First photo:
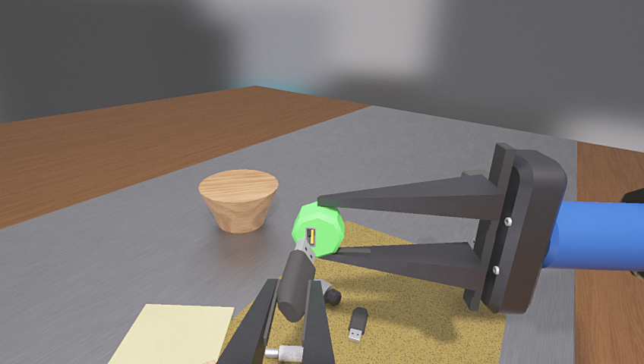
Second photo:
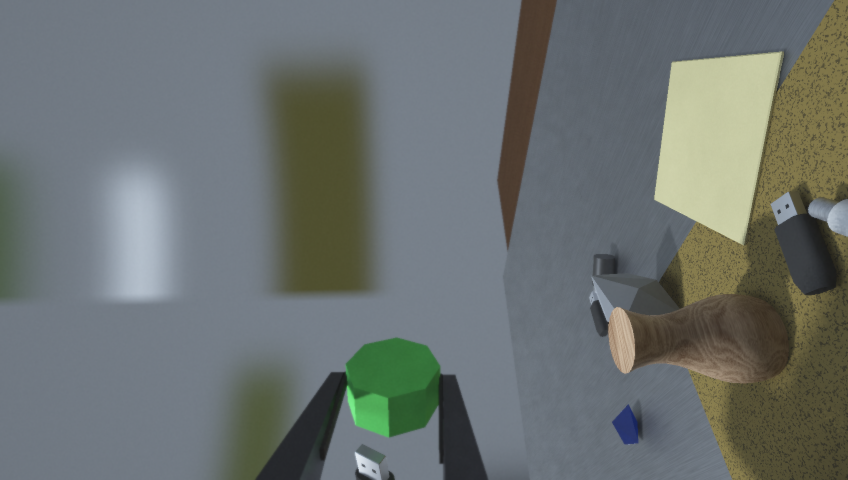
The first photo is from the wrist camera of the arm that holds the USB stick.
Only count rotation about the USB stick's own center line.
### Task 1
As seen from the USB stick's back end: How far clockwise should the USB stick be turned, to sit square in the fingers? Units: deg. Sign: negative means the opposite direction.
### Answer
30.8
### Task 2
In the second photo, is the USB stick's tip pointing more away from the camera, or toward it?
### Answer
Toward
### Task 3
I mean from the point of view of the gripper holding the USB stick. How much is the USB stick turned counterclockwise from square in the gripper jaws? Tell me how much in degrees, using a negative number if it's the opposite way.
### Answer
30.8
